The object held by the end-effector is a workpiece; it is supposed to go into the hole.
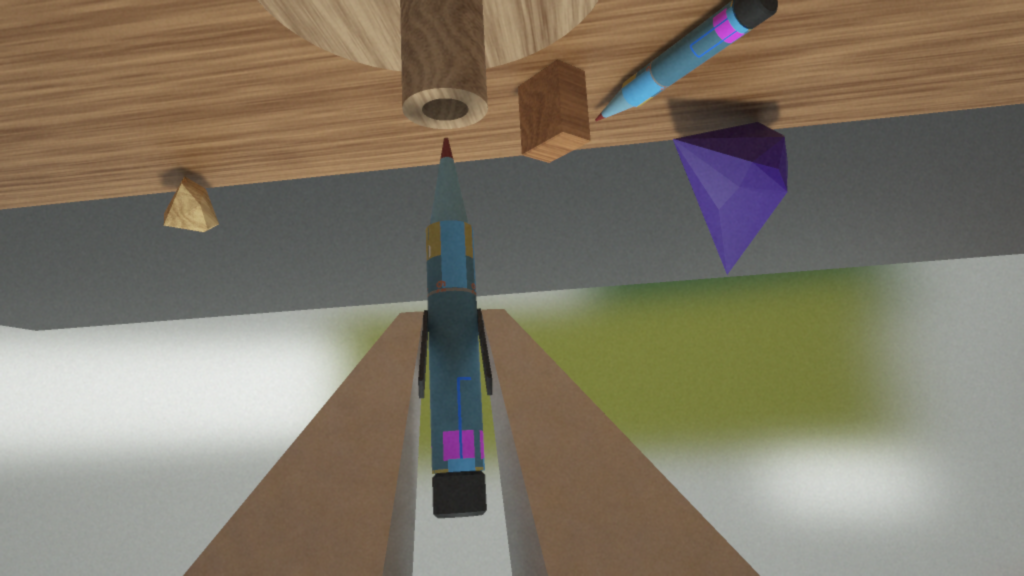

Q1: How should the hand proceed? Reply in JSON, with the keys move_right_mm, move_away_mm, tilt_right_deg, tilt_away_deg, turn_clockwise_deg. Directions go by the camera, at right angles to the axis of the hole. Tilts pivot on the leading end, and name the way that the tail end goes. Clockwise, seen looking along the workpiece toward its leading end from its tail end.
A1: {"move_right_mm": 0.1, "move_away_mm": 1.1, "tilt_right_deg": 0, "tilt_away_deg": 5, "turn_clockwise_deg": 0}
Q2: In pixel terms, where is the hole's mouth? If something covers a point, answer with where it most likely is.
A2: x=445, y=109
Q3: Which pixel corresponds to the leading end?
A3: x=446, y=138
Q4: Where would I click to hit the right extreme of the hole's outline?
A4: x=468, y=109
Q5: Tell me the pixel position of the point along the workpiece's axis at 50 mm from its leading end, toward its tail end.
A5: x=452, y=300
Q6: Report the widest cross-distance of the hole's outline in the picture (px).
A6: 46 px
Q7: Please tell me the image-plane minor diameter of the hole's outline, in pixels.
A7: 22 px
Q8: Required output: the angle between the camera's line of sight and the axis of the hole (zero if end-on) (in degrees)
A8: 62°
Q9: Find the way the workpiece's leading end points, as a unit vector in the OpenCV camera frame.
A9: [-0.06, -0.95, 0.29]
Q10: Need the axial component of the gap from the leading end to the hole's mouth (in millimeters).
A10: 9.8 mm
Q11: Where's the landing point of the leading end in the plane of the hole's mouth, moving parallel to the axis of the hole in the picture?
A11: x=445, y=108
